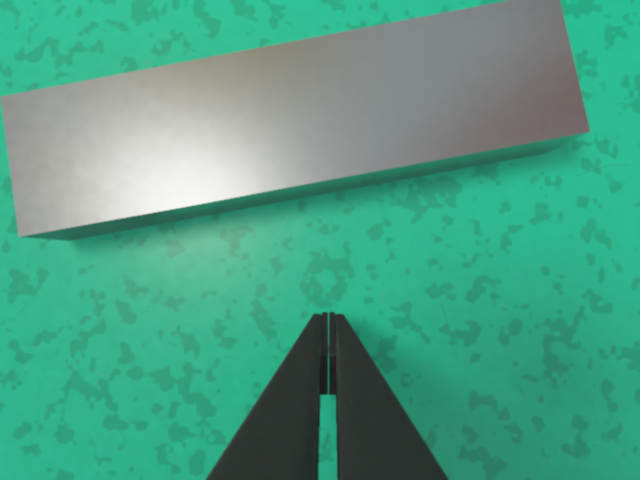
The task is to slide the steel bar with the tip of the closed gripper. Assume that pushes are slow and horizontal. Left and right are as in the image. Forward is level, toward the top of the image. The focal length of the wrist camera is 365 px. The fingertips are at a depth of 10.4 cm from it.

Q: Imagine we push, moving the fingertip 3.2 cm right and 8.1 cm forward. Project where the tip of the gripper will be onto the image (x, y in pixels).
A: (436, 52)

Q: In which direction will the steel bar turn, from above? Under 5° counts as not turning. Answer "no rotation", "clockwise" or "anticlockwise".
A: anticlockwise

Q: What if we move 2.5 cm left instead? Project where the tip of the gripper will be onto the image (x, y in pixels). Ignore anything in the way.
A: (239, 329)

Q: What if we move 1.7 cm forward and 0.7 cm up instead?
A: (328, 270)
